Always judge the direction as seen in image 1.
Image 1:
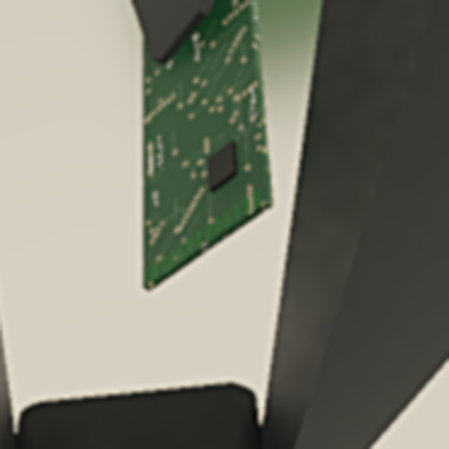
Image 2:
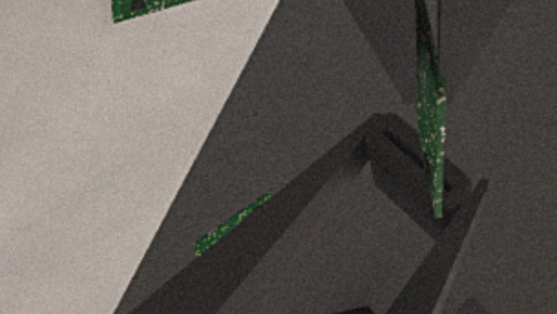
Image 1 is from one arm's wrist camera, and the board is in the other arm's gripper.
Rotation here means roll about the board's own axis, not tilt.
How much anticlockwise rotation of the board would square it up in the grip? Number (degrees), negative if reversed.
9.9

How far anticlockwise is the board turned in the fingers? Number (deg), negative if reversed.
-9.9
